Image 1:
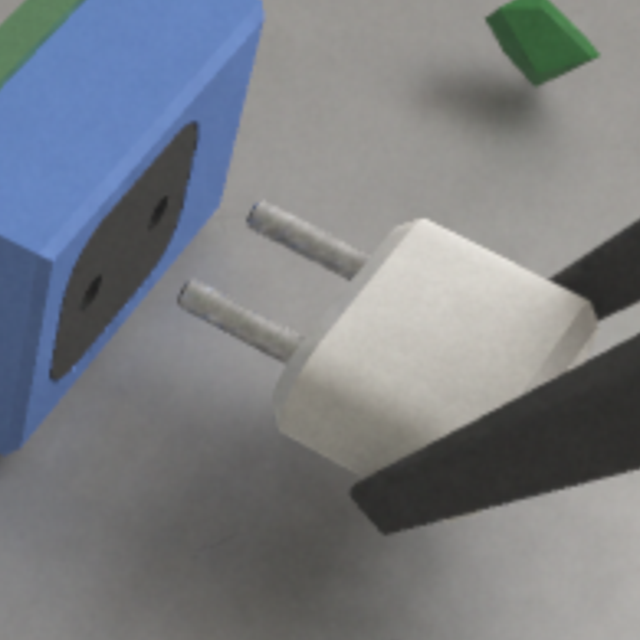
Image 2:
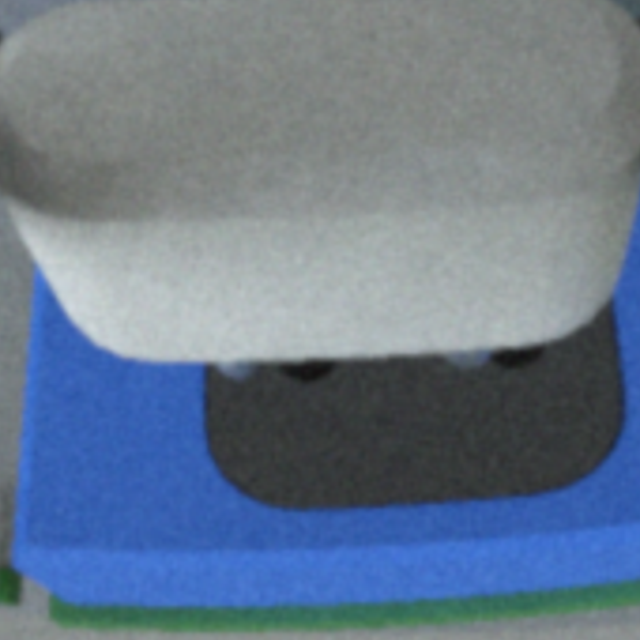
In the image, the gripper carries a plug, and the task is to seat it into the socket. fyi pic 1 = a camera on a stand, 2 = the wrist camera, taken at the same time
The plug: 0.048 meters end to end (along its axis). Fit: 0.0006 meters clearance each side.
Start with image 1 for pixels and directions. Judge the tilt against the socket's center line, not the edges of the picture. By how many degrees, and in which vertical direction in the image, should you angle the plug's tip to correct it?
2° down
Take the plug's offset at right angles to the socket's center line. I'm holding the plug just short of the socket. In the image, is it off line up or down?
up
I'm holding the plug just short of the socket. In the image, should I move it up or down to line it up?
down
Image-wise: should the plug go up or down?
Down
